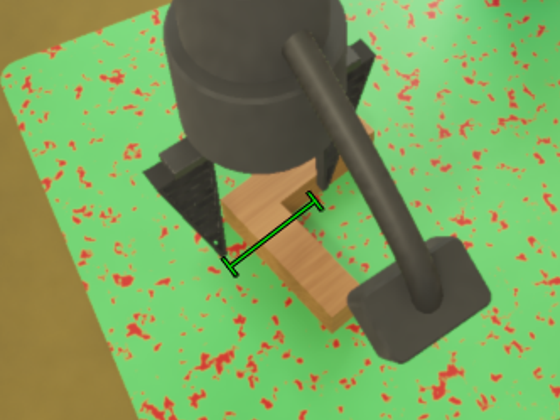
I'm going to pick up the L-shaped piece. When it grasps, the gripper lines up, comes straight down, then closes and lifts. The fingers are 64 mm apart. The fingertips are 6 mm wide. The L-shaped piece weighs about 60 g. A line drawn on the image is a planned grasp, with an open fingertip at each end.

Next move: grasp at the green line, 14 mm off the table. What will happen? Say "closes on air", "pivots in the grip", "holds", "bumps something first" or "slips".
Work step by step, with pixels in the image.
Open fingertips: (229, 266) and (315, 201)
Way in: clear.
The fingers overlap it by 11 mm from their tips.
Width at the pads: 23 mm
Once gripped, the pads press on it head-on.
Weight: about 60 g
Center of mass: (302, 213), 21 mm horizontally from the middle of where it's gripped
The pads can hold that.
Answer: holds
